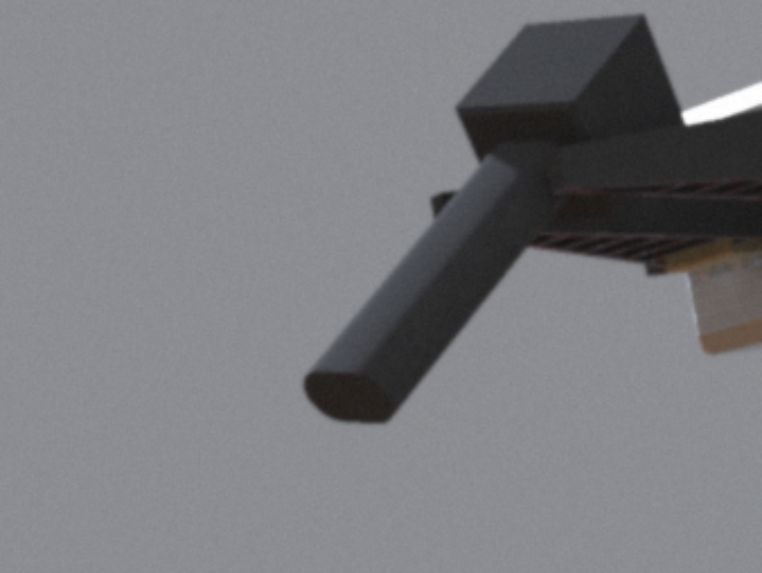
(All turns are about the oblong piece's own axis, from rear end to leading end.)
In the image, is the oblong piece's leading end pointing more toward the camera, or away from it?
toward

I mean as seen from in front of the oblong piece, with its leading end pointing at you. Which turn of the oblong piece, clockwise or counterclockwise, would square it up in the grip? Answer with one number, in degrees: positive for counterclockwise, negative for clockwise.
17

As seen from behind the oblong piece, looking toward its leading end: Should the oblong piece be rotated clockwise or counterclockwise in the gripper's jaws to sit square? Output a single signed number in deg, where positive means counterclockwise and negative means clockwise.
-17

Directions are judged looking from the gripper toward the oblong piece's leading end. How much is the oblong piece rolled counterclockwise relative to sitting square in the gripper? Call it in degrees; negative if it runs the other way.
17

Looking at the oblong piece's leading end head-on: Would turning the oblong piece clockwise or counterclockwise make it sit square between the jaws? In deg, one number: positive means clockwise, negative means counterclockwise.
-17
